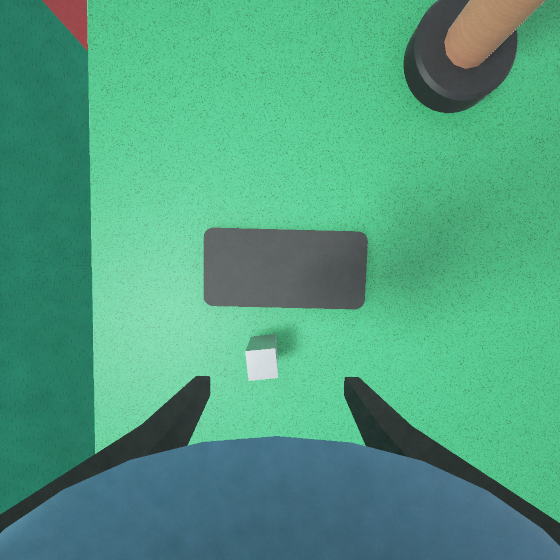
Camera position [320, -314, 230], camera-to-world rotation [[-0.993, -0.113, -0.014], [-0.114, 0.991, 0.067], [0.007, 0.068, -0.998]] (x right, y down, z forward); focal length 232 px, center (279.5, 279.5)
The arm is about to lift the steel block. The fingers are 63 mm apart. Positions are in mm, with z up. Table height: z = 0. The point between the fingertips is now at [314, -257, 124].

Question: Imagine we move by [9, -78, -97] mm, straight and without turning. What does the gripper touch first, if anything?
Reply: Nothing
